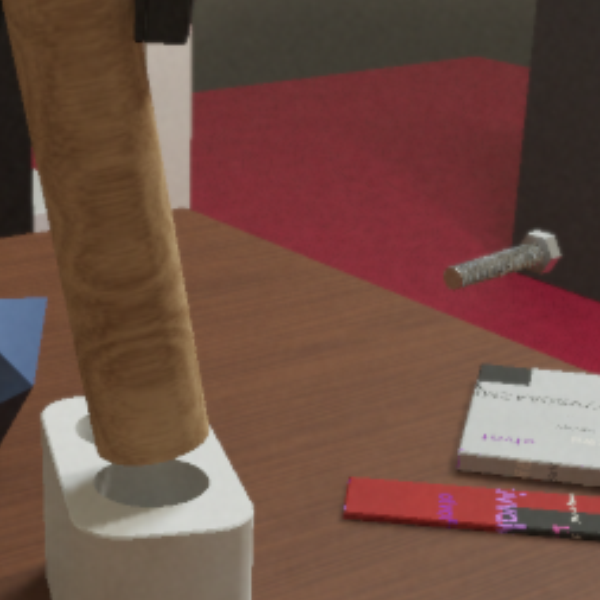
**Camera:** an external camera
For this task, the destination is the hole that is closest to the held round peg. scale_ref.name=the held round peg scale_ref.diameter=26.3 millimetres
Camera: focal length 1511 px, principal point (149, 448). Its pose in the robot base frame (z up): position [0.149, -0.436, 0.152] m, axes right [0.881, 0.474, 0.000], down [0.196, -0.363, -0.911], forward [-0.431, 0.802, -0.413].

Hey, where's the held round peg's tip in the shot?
(152, 439)
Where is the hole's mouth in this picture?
(151, 481)
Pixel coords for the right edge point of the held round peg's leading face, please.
(209, 430)
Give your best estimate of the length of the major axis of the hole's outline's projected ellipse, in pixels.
116 px
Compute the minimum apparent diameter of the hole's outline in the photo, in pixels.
50 px
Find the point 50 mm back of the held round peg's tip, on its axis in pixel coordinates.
(112, 230)
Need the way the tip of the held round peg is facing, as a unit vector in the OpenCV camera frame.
[0.17, 0.89, 0.42]
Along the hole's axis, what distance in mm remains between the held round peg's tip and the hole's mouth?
9.7 mm
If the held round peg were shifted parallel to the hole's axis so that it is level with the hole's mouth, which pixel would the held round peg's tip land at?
(152, 477)
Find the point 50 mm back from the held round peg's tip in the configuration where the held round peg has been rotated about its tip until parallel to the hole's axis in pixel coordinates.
(152, 226)
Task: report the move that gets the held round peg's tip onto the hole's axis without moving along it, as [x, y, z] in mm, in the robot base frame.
[0.7, -1.8, 0.0]
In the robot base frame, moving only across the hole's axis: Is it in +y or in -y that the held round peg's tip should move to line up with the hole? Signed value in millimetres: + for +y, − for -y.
-1.8
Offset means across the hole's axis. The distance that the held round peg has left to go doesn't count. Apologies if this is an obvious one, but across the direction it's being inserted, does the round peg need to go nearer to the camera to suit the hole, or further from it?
nearer
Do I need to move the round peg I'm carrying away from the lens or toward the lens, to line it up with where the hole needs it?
I need to move it toward the lens.
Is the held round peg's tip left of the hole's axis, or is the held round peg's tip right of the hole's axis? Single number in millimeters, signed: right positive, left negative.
0.3
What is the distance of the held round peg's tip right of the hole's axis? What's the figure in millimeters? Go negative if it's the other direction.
0.3
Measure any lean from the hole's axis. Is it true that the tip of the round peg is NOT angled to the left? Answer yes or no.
yes
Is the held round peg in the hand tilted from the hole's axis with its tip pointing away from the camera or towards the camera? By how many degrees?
Away, 1 degree
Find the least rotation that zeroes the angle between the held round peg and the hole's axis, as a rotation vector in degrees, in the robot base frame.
[-5, 8, 0]
